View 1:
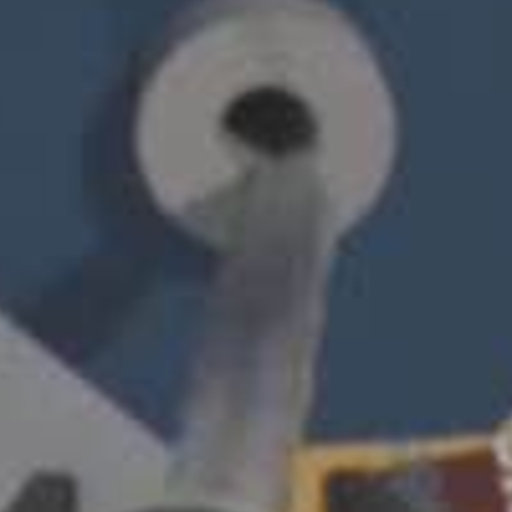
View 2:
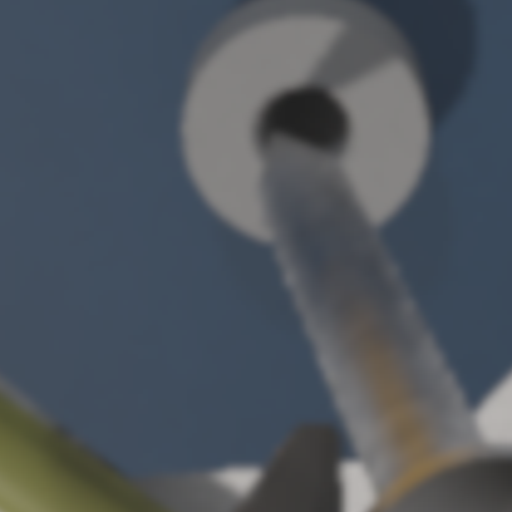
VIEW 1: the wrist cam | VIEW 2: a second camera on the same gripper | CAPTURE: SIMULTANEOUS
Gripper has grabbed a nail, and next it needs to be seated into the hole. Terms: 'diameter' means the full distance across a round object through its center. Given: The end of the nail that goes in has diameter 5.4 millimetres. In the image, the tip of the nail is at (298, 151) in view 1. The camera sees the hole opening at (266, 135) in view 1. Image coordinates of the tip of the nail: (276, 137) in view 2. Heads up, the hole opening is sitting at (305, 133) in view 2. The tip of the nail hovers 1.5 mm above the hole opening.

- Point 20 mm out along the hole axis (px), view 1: (306, 294)
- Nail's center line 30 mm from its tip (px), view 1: (242, 422)
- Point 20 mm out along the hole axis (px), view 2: (305, 290)
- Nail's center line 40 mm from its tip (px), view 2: (448, 504)
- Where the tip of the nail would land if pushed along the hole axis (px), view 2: (277, 127)
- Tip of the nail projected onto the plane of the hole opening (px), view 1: (295, 141)
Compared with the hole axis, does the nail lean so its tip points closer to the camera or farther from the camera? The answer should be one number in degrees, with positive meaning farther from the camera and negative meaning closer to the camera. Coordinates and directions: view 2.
1
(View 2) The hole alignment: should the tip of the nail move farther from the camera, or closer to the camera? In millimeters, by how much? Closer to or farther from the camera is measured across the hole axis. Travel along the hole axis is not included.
Farther, 0.3 mm
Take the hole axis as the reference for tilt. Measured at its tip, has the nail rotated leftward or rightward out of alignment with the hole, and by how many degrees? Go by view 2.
Leftward, 11°
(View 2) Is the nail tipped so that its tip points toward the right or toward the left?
Its tip points toward the left.
